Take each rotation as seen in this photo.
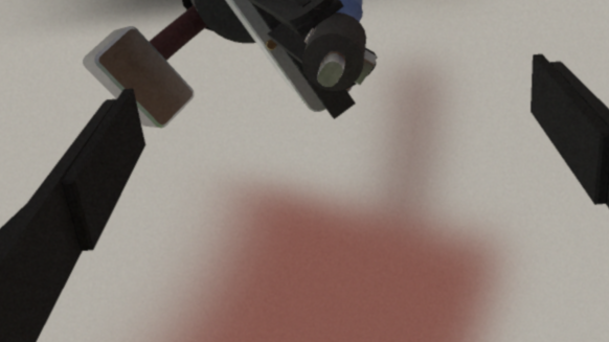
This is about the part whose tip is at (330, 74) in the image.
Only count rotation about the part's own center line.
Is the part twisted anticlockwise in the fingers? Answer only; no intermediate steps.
yes
